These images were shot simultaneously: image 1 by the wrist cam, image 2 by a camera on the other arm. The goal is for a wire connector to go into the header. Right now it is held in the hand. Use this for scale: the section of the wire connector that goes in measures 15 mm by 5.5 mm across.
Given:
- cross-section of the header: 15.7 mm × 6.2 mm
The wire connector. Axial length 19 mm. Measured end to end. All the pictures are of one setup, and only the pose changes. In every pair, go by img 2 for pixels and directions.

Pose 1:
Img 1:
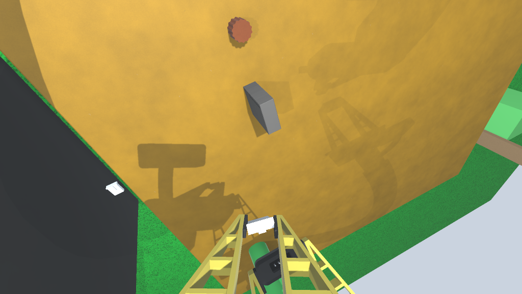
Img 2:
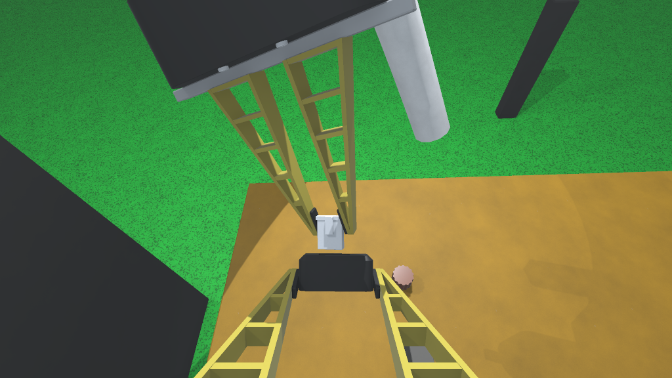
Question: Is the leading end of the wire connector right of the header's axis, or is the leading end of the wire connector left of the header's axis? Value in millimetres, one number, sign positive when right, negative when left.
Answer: -1.9
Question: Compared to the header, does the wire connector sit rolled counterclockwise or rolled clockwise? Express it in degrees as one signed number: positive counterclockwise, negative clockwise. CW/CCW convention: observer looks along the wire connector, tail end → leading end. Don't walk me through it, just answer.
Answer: -12
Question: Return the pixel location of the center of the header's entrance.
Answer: (334, 254)
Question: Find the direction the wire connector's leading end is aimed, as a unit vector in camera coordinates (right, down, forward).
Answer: [0.01, 1.00, 0.01]

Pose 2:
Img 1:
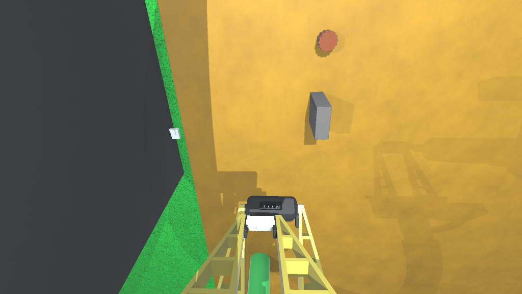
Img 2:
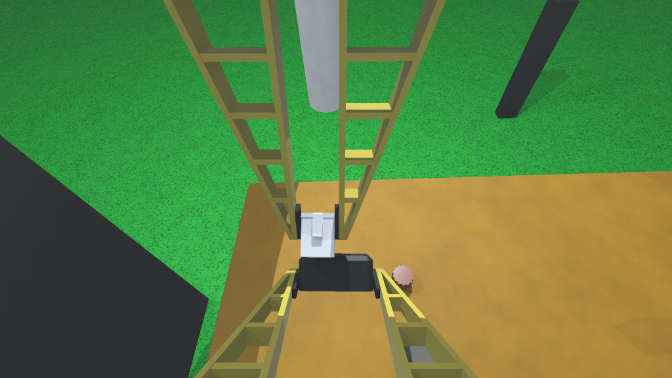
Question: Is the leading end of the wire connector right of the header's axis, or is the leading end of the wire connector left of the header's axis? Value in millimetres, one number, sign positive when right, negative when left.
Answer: -7.7
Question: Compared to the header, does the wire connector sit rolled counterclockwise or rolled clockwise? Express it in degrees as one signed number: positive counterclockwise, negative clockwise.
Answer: 0
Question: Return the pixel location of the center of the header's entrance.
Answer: (334, 254)
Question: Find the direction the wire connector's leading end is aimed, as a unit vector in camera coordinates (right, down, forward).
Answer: [-0.01, 0.99, -0.13]

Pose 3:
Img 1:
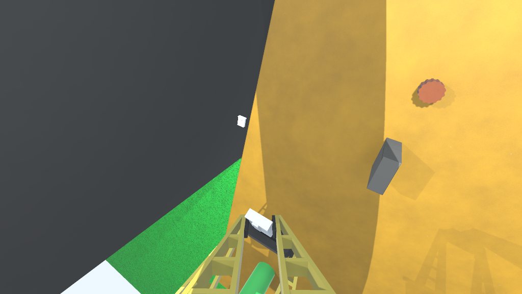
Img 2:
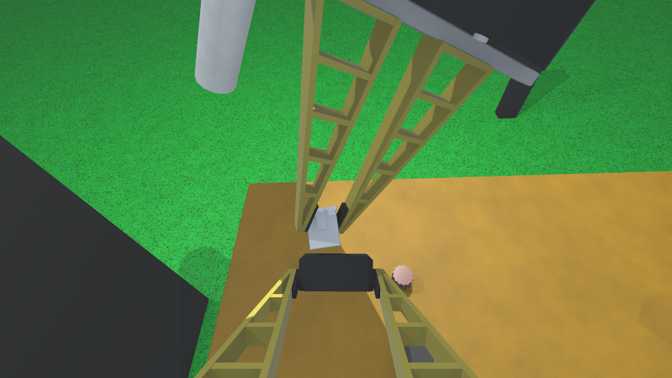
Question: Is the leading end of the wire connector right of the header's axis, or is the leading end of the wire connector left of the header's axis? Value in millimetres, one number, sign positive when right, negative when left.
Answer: -4.2
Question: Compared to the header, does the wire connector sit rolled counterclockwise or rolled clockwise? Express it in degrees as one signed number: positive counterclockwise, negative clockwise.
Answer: -2
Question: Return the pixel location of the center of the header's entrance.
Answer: (334, 254)
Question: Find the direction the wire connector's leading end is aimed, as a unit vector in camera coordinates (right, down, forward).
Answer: [0.15, 0.98, -0.13]

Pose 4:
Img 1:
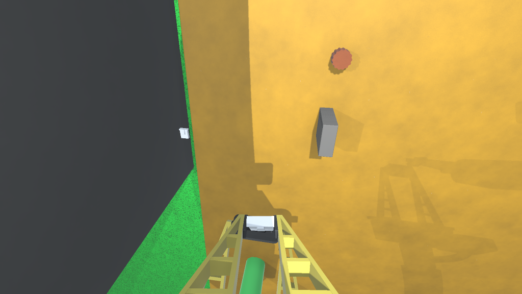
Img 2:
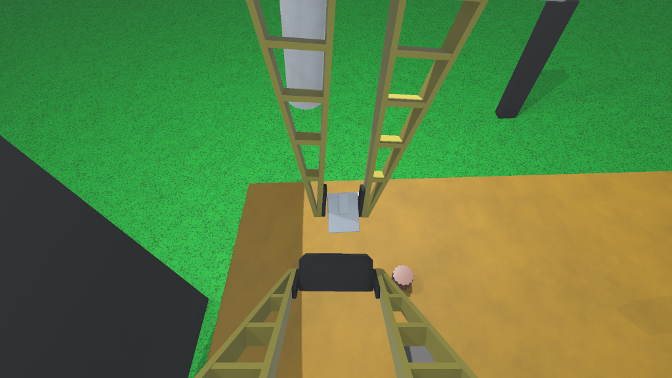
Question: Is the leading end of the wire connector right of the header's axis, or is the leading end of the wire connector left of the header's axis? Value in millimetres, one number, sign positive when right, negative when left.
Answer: 4.8
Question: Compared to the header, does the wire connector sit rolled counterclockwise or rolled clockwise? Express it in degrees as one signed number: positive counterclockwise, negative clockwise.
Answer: 7
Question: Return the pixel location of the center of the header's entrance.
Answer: (334, 254)
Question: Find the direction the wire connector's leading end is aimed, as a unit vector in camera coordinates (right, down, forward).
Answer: [0.06, 0.99, -0.11]

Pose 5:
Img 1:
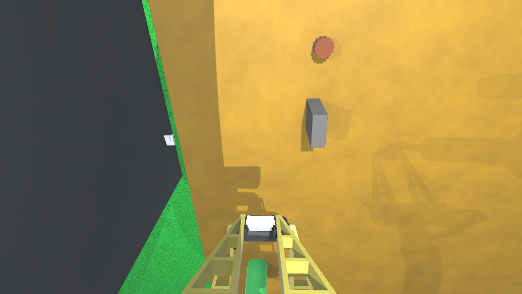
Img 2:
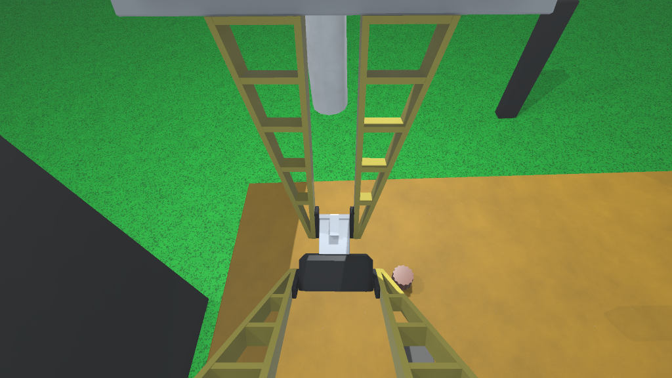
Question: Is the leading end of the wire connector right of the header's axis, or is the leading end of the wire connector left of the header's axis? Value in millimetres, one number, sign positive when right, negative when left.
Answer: 0.0
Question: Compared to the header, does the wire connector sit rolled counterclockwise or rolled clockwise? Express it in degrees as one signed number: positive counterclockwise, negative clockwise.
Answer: 0
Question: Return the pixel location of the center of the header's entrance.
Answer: (334, 254)
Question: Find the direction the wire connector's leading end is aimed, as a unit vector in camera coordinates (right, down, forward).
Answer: [-0.01, 0.99, -0.13]
